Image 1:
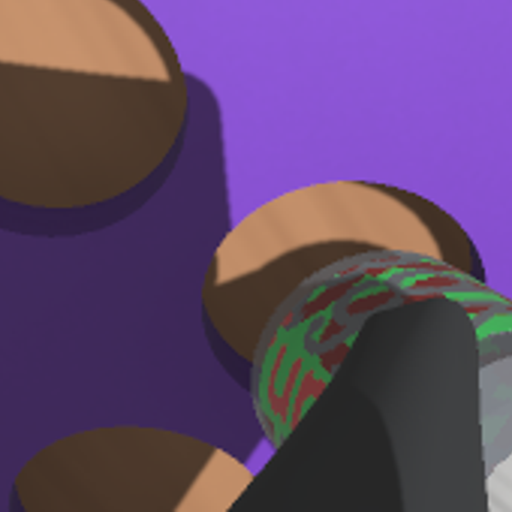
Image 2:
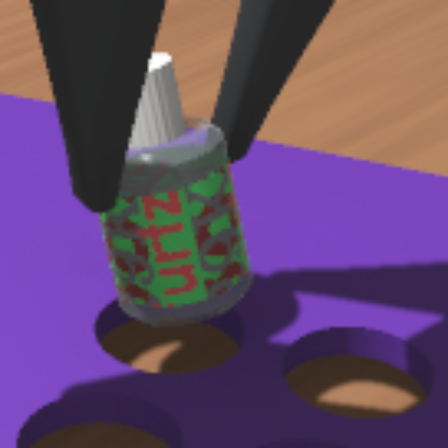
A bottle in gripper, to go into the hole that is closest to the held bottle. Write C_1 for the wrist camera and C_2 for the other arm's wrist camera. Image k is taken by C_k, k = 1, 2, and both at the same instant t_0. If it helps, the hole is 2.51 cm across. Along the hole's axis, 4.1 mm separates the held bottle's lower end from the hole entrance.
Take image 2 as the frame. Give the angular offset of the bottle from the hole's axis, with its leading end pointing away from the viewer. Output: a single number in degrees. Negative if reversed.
-9
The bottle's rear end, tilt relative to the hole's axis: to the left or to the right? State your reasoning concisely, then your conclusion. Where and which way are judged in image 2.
Leading end at [188, 300]
30 mm back along its center line: [151, 131]
If it were straight, that would be at [196, 140]
The difference has a component of 45.9 px to the left
At about 6.42 px/mm, that's 45.9 / 6.42 = 7.1 mm
Its rear end leans asin(7.1 / 30) = 14° that way, so its leading end points to the right
=> left
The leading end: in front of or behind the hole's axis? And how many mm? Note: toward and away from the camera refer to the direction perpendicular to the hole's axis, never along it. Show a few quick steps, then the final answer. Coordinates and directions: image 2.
Image 2: leading end at [188, 300], hole at [169, 329]
Image 1: leading end at [370, 362], hole at [346, 306]
Let g be the gap along the axis, d the offset away from image 2's camera, and s the offset to the right in image 2
s ≈ 2.8 mm
In image 2 it looks 4.8 mm out along the axis: 0.82 g + 0.57 d = 4.8
In image 1 it looks 0.6 mm across the axis (right is positive): 0.83 d - 0.56 s = 0.6
Solving: g = 4.0 mm, d = 2.6 mm
=> behind, 2.6 mm
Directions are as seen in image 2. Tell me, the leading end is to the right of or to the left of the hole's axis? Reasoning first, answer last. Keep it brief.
Leading end at [188, 300], hole at [169, 329]
Gap along the axis ≈ 4.1 mm
Pushed straight in, it lands at [187, 321]
Its miss has a component of 16.9 px to the right
Scale that way ≈ 6.03 px/mm
Offset = 16.9 / 6.03 = 2.8 mm
=> right
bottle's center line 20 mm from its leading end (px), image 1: [479, 453]
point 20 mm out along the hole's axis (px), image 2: [174, 225]
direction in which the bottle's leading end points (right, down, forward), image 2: [0.19, 0.89, 0.42]
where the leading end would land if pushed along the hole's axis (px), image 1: [362, 338]
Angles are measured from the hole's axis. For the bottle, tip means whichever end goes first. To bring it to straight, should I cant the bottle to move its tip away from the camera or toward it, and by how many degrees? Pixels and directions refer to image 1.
Tip toward the camera, 7°
